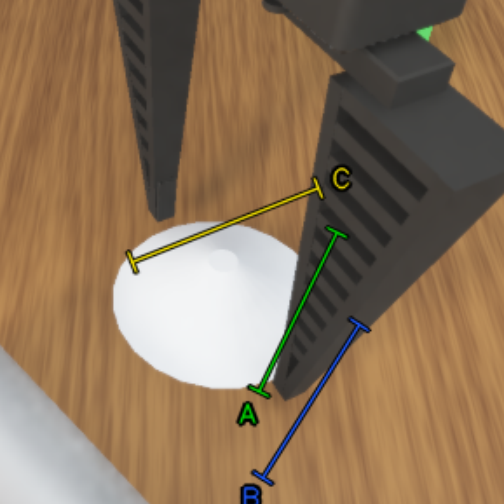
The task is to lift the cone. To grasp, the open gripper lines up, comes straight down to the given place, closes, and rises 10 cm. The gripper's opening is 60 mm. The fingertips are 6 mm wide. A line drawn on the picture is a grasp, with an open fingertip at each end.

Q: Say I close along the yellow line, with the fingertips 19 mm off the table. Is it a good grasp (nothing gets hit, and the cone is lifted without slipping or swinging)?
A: No
